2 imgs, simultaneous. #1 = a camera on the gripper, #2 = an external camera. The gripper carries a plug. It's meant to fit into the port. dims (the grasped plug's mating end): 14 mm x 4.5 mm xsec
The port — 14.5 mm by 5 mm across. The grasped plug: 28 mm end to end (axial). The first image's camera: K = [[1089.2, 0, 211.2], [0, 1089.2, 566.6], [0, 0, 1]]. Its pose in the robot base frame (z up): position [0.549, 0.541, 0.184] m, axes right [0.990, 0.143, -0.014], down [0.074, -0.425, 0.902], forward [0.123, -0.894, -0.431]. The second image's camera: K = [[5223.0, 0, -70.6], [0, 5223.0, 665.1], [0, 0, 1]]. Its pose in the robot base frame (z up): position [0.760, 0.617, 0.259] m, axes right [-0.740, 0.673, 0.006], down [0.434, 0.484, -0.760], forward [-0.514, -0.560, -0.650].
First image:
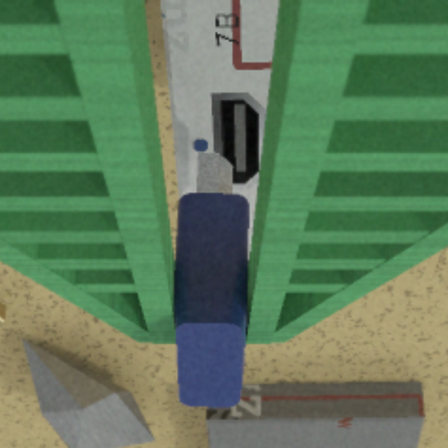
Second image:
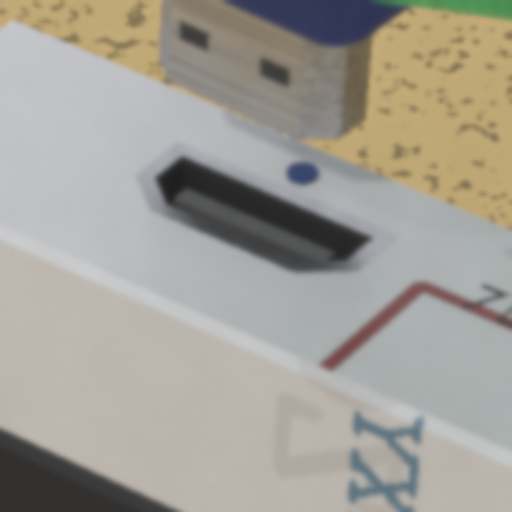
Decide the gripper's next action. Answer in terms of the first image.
Twist the plug 2° counterclockwise, as seen from its tail end. Shift the plug 3.2 mm right and 2.9 mm towards the camera. Then push it straight in.
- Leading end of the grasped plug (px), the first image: (215, 192)
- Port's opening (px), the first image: (240, 143)
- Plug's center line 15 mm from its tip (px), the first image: (212, 280)
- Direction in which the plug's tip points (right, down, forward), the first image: [0.03, -0.90, 0.43]
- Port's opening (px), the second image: (254, 215)
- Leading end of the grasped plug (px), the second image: (252, 97)
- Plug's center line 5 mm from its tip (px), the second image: (257, 28)
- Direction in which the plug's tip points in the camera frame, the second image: [-0.01, 0.77, 0.64]
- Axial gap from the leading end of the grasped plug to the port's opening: 5.9 mm
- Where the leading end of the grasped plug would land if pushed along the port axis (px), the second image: (248, 174)
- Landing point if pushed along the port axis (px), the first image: (216, 160)

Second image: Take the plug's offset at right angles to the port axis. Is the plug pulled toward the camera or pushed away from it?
pushed

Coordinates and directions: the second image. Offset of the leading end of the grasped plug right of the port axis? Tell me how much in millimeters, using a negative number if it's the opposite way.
-0.5
